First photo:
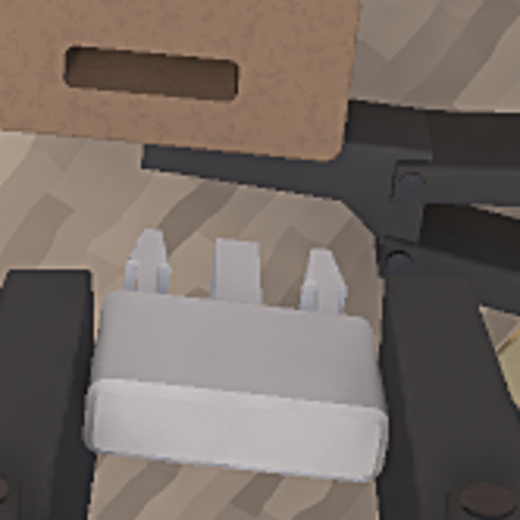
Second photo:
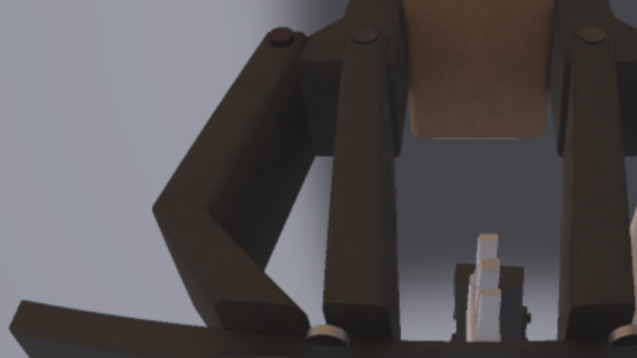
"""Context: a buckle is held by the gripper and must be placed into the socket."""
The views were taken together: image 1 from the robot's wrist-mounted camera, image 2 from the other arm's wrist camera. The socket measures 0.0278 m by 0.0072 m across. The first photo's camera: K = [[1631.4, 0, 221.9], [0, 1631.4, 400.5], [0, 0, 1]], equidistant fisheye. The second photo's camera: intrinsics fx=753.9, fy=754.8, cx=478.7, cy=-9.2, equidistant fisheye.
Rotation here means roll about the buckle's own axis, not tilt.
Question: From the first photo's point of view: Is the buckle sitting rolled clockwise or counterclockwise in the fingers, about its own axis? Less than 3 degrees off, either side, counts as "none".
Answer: clockwise

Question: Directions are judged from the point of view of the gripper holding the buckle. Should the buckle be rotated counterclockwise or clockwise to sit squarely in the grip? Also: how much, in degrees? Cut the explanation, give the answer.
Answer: 6 degrees counterclockwise

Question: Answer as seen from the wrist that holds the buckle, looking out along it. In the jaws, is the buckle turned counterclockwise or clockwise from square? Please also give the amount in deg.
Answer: 6 degrees clockwise

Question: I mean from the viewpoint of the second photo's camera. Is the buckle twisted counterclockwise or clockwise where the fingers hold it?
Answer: counterclockwise
